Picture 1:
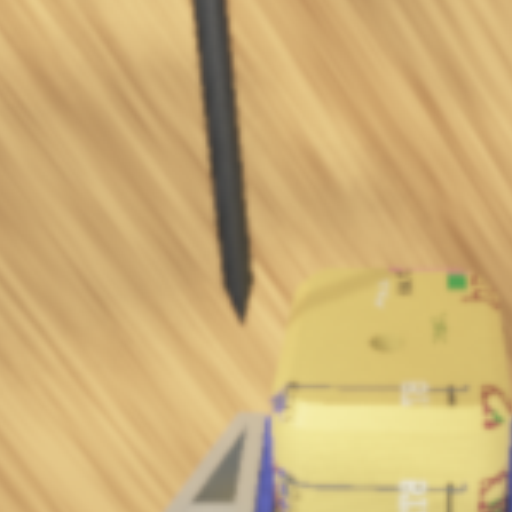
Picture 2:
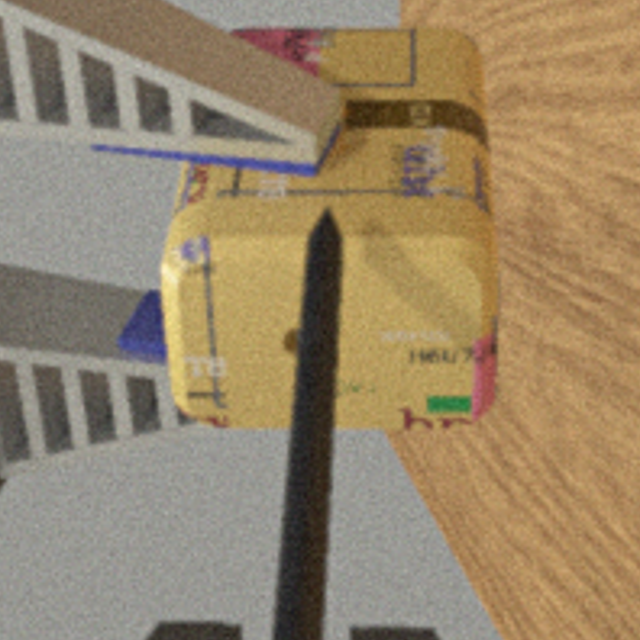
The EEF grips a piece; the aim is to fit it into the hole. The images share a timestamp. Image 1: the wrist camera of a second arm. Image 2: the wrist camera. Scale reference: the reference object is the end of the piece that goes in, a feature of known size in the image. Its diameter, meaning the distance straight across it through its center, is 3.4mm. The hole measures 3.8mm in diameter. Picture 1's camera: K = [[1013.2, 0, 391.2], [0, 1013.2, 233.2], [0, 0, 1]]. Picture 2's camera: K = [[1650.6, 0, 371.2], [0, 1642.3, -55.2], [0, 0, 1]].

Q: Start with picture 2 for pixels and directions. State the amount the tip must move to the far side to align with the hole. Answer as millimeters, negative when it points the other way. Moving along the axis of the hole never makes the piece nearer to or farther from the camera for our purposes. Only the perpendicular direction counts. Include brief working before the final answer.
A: Picture 2: tip at (327, 208), hole at (301, 342)
Picture 1: tip at (242, 324), hole at (387, 342)
Let g be the gap along the axis, d the offset away from picture 2's camera, and s the offset to the right in picture 2
s ≈ 1.4 mm
In picture 2 it looks -11.9 mm out along the axis: 0.66 g + 0.75 d = -11.9
In picture 1 it looks 1.9 mm out along the axis: 0.85 g - 0.06 d + 0.52 s = 1.9
Solving: g = 0.2 mm, d = -16.1 mm
Final answer: 16.1
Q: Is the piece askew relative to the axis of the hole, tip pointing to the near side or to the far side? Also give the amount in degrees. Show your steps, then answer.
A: If it were straight, the piece would be seen about 37° from end-on
It's seen about 35° from end-on
Its tail end leans 37 - 35 = 2° to the near side, so its tip points to the far side
Final answer: 2° to the far side
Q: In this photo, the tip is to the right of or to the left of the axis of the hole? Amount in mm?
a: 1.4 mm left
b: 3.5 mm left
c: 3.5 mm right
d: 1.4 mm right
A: d
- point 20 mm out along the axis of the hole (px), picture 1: (388, 166)
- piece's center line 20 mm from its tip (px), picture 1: (224, 151)
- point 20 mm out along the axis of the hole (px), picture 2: (288, 503)
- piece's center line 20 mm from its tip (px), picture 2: (317, 355)
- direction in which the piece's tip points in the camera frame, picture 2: [0.02, -0.44, 0.90]
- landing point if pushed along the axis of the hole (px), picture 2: (327, 207)
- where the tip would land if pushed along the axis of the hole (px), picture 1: (242, 325)
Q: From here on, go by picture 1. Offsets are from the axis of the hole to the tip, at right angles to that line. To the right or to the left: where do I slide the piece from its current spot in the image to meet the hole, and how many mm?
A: To the right, 15.4 mm
